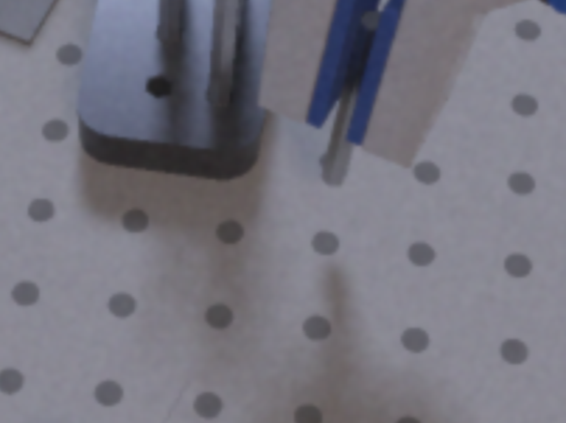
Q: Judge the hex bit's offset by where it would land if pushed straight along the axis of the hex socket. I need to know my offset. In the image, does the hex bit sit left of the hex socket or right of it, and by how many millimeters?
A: Right of it, 30.0 mm
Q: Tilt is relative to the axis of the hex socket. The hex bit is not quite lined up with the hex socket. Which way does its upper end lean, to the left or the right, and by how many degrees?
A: To the right, 2°
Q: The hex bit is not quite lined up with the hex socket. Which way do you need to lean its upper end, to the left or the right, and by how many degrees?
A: To the left, 2°
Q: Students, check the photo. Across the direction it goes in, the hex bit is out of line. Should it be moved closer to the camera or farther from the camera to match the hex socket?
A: Farther
